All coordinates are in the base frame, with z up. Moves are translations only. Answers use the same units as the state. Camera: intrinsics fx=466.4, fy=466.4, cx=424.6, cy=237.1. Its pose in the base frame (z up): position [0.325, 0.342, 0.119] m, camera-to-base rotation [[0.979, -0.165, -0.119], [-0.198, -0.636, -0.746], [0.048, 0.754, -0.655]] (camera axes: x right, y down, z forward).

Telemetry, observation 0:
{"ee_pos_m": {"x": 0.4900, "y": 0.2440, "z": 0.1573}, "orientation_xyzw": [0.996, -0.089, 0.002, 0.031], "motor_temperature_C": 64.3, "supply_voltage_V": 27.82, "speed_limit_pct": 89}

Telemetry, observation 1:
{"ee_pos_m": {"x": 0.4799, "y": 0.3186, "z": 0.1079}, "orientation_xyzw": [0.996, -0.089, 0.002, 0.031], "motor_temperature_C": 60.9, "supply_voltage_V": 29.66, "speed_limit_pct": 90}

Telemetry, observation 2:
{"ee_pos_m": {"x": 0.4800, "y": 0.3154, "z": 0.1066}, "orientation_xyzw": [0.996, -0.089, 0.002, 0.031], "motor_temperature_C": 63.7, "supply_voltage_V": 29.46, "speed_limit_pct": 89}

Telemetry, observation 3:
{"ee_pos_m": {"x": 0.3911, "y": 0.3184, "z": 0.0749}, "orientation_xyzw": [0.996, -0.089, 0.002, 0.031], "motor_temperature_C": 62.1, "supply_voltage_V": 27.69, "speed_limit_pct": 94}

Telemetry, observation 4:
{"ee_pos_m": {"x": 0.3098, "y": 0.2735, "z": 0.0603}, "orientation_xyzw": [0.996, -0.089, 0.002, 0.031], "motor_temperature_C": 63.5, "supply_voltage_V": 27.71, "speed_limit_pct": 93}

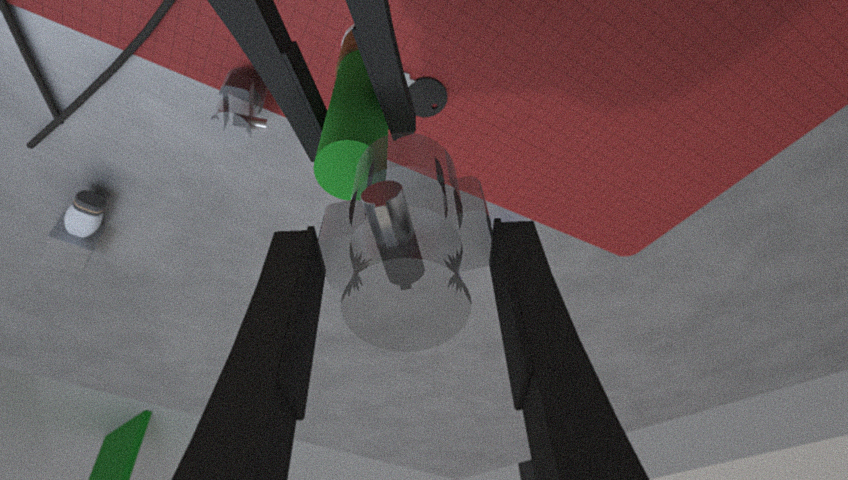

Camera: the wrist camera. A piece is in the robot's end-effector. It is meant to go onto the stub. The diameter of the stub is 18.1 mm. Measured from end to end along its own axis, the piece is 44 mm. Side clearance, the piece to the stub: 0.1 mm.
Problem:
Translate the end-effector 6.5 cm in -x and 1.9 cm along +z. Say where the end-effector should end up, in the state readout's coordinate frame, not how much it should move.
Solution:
{"x": 0.2448, "y": 0.2735, "z": 0.0793}
